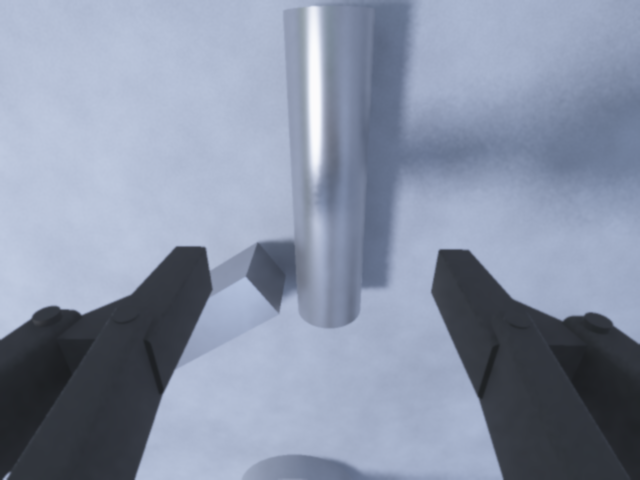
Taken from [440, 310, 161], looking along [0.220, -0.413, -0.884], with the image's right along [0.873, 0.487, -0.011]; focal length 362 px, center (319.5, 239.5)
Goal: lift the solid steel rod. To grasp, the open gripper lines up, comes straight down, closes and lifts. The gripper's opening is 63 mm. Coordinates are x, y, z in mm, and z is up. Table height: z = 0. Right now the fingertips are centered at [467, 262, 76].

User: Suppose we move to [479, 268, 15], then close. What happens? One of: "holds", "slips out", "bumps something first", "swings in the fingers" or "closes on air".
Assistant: holds
